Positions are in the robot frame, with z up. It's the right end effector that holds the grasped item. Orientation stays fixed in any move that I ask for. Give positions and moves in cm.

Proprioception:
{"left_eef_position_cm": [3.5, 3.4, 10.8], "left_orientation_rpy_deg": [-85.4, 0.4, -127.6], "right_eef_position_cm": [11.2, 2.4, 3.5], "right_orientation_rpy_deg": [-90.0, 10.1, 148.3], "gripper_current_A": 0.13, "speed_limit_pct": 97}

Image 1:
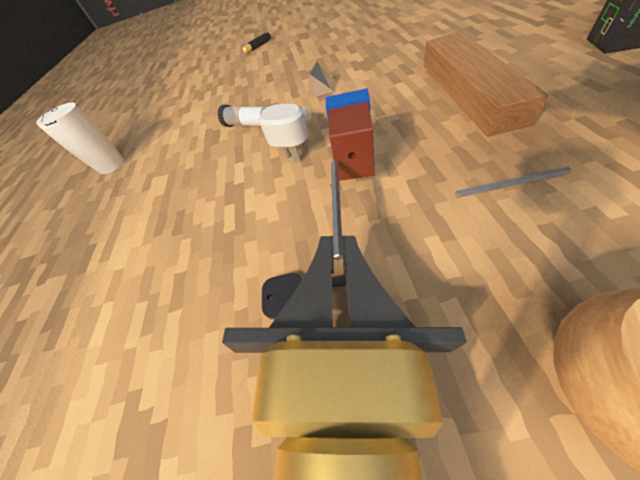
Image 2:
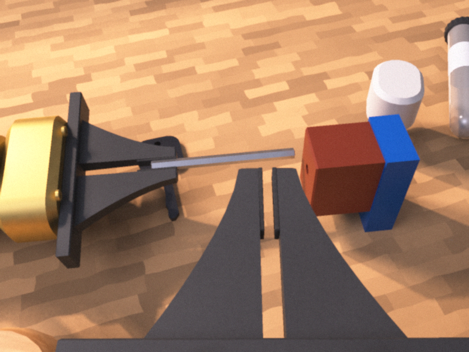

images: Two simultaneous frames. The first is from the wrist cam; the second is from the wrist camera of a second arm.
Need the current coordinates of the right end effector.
[11.2, 2.4, 3.5]
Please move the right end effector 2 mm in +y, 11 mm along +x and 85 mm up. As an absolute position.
[12.3, 2.6, 12.0]
